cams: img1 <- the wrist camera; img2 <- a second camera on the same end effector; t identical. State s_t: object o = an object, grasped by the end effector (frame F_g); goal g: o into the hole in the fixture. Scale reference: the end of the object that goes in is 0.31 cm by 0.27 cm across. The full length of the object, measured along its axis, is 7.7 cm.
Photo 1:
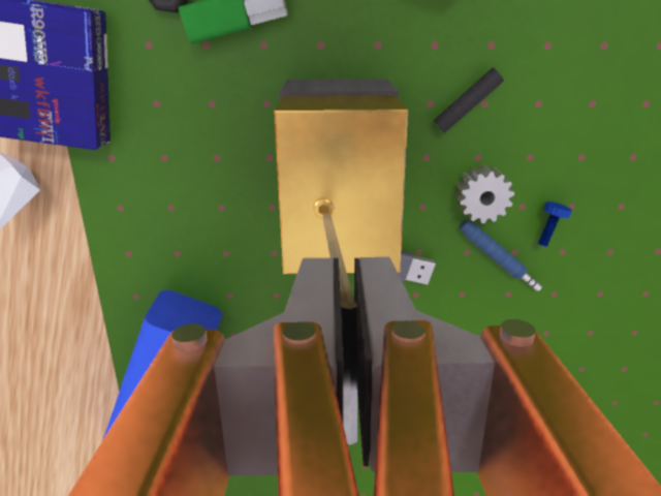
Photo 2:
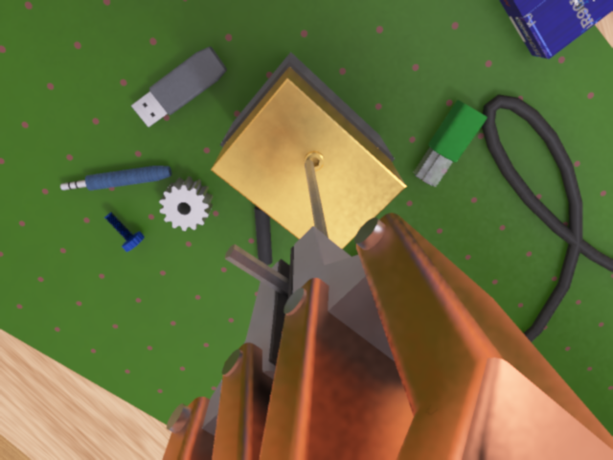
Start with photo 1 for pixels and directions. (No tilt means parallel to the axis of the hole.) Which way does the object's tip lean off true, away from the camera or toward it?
Away
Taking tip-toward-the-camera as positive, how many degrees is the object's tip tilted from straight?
-7 degrees
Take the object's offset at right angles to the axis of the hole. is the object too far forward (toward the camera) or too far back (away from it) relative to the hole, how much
too far back, 2 mm
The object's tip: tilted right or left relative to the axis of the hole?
left
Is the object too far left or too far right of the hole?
right
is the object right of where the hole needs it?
yes
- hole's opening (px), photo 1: (323, 209)
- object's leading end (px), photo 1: (326, 217)
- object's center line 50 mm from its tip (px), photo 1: (338, 267)
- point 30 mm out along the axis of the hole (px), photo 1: (322, 247)
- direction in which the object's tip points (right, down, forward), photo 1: [-0.07, -0.29, 0.95]
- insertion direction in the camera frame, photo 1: [-0.01, -0.41, 0.91]
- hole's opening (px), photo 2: (314, 162)
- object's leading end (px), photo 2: (308, 163)
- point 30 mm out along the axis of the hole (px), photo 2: (317, 193)
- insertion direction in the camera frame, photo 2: [-0.02, -0.43, 0.90]
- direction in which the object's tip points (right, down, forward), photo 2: [-0.08, -0.54, 0.84]
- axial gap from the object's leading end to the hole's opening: 2 mm
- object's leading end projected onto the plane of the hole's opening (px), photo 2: (308, 161)
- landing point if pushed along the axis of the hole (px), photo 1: (326, 214)
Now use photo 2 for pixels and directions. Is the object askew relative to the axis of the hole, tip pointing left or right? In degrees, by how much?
left, 3°
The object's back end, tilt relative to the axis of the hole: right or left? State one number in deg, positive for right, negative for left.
+3
